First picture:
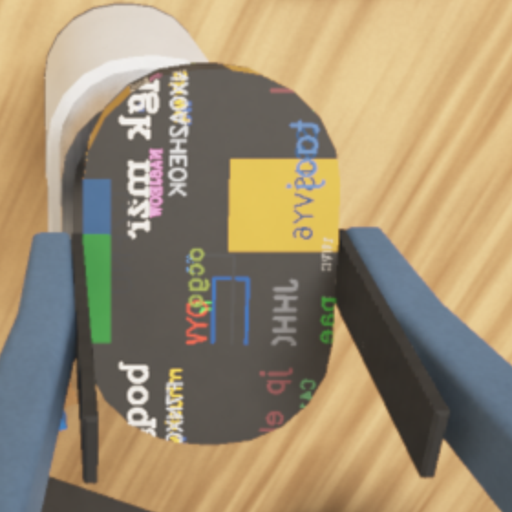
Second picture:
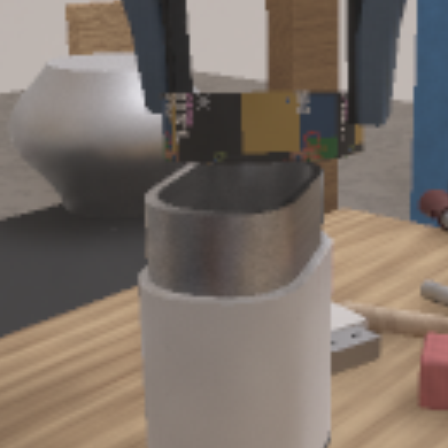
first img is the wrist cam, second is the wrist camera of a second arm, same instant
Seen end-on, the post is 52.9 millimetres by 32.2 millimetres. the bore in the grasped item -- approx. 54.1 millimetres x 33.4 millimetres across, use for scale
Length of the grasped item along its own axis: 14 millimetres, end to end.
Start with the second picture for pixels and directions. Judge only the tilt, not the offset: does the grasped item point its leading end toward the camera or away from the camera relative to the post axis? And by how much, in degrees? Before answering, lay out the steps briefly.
If it were straight, the grasped item would be seen about 77° from end-on
It's seen about 87° from end-on
Its back end leans 87 - 77 = 10° away from the camera, so its leading end points toward the camera
So: Toward, 10°
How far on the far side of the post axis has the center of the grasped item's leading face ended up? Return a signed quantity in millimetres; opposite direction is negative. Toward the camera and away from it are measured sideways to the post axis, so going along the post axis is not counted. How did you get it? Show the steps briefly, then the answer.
The second picture: leading end at (270, 155), post at (239, 181)
The first picture: leading end at (199, 240), post at (156, 244)
Let g be the gap along the axis, d the offset away from the second picture's camera, and s the offset to the right in the second picture
s ≈ 7.1 mm
In the second picture it looks 5.9 mm out along the axis: 0.97 g + 0.26 d = 5.9
In the first picture it looks 1.3 mm out along the axis: 0.44 g - 0.9 d - 0.02 s = 1.3
Solving: g = 5.8 mm, d = 1.2 mm
So: +1.2
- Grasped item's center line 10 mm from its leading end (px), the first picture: (206, 257)
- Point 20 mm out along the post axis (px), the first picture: (171, 300)
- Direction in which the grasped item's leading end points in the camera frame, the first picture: [0.07, -0.18, 0.98]
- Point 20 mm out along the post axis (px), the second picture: (237, 92)
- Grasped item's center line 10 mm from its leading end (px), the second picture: (269, 109)
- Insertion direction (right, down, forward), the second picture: [-0.03, 0.95, 0.31]
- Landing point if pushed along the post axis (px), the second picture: (271, 180)
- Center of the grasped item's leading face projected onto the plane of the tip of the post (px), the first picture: (194, 226)
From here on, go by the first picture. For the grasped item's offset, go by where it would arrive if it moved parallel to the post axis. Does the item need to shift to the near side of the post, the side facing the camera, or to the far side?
far
